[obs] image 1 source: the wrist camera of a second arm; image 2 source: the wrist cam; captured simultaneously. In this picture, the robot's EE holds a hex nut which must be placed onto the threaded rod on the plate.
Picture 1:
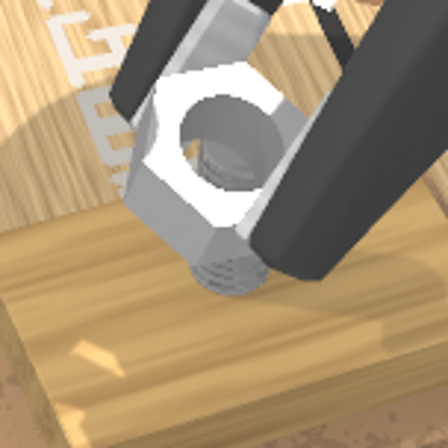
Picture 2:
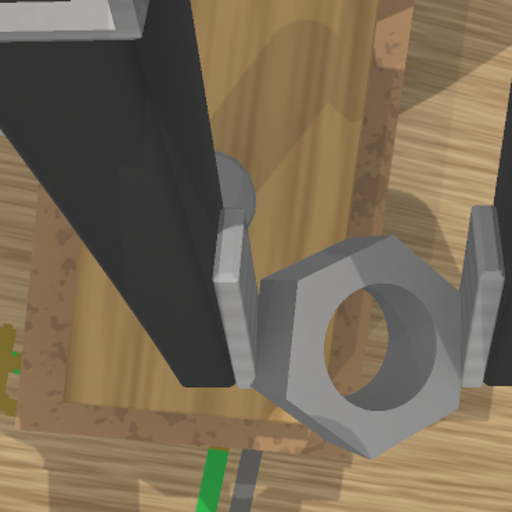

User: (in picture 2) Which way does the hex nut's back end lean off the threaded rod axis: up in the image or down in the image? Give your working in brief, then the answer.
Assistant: Leading end at (337, 339)
10 mm back along its center line: (391, 348)
If it were straight, that would be at (359, 359)
The difference has a component of 9.1 px up in the image
At about 12.36 px/mm, that's 9.1 / 12.36 = 0.7 mm
Its back end leans asin(0.7 / 10) = 4° that way, so its leading end points down in the image
Answer: Up
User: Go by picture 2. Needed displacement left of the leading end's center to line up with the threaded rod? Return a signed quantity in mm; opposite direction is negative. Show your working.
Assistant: Leading end at (337, 339), threaded rod at (207, 200)
Gap along the axis ≈ 10.3 mm
Pushed straight on, it lands at (319, 323)
Its miss has a component of 110.7 px right
Scale that way ≈ 10.02 px/mm
Offset = 110.7 / 10.02 = 11.0 mm
Answer: 11.0
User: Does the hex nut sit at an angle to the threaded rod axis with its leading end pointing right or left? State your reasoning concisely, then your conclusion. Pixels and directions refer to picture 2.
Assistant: Leading end at (337, 339)
10 mm back along its center line: (391, 348)
If it were straight, that would be at (359, 359)
The difference has a component of 32.6 px right
At about 12.27 px/mm, that's 32.6 / 12.27 = 2.7 mm
Its back end leans asin(2.7 / 10) = 16° that way, so its leading end points left
Answer: Left
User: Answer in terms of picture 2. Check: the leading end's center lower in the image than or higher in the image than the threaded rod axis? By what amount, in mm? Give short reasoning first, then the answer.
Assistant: Leading end at (337, 339), threaded rod at (207, 200)
Gap along the axis ≈ 10.3 mm
Pushed straight on, it lands at (319, 323)
Its miss has a component of 124.1 px down in the image
Scale that way ≈ 10.03 px/mm
Offset = 124.1 / 10.03 = 12.4 mm
Answer: Lower, 12.4 mm
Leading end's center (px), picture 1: (207, 187)
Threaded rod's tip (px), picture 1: (245, 140)
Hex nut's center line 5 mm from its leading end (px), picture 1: (221, 161)
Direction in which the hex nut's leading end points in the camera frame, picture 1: [-0.28, 0.28, 0.92]
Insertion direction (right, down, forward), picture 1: [-0.09, 0.48, 0.88]
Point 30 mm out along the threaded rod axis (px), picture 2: (223, 204)
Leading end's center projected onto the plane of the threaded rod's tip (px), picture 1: (199, 254)
